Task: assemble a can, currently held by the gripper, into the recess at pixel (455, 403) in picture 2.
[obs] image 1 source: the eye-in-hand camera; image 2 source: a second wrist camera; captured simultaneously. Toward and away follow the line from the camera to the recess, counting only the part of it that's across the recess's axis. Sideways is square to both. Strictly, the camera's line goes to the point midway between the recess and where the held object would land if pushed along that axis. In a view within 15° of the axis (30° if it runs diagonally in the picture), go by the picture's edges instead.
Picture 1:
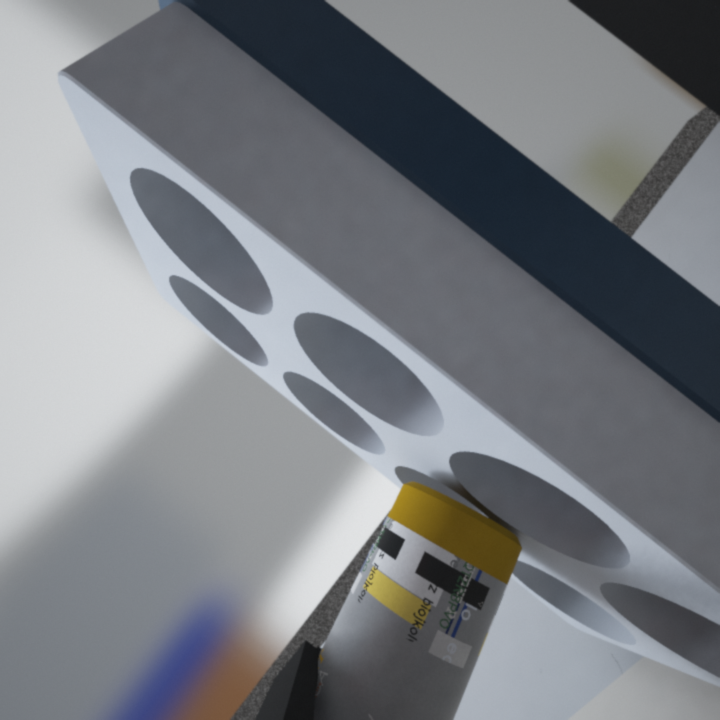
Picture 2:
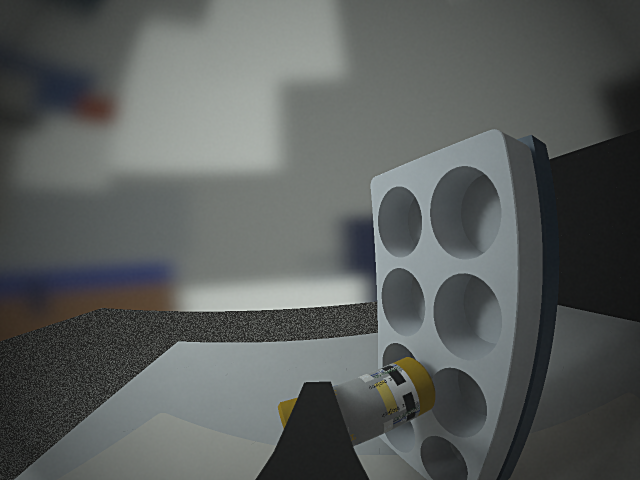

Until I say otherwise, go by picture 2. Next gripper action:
Tilt the can's tail end 2.2° toward the top of the picture and 10.7° to the near side, pivoting on its leading end. Shift the can 22.5 mm toward the bottom of the picture and 17.9 mm to the near side. Then push it straight in.
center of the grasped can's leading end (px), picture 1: [462, 509]
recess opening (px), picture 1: [529, 509]
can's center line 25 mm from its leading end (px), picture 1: [426, 589]
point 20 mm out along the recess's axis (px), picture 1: [490, 582]
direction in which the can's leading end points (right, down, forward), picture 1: [0.47, -0.84, 0.26]
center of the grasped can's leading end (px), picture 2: [419, 382]
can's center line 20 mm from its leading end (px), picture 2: [391, 396]
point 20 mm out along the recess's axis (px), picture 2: [429, 418]
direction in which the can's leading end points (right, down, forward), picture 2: [0.94, -0.21, 0.26]
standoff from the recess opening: 3.4 mm
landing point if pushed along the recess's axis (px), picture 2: [423, 381]
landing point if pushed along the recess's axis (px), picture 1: [468, 499]
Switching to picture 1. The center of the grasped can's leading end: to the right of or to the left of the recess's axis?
left
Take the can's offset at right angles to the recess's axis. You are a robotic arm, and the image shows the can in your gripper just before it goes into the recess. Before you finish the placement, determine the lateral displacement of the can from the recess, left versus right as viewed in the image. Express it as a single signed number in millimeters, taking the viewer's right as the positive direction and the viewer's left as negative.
-14.7 mm
